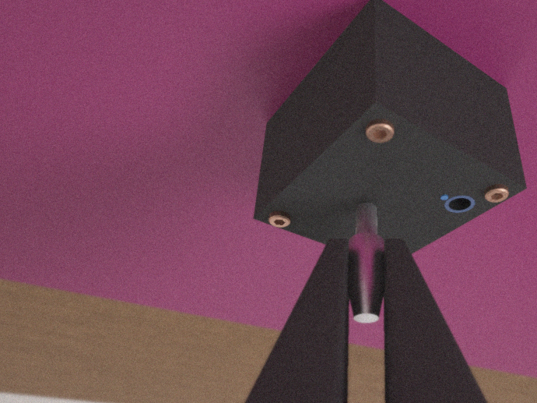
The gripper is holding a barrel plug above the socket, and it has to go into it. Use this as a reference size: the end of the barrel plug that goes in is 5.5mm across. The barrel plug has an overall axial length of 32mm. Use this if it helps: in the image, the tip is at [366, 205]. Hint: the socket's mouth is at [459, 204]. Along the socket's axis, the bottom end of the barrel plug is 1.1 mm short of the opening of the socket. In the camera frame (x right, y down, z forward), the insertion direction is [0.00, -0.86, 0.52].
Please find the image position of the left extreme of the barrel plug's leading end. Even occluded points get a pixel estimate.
[359, 206]
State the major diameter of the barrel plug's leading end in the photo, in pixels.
14
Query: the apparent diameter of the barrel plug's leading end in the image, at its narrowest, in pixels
8
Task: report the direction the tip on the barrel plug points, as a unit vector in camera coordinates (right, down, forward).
[0.00, -0.86, 0.52]
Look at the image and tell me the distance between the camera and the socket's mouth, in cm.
13.7 cm
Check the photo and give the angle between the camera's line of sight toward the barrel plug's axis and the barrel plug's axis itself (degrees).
56
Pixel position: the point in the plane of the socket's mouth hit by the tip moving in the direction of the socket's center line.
[366, 202]
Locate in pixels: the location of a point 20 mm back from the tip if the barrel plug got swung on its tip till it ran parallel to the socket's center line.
[366, 273]
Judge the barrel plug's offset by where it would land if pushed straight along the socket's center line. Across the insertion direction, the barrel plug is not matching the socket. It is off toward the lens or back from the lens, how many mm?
Toward the lens, 3.6 mm.
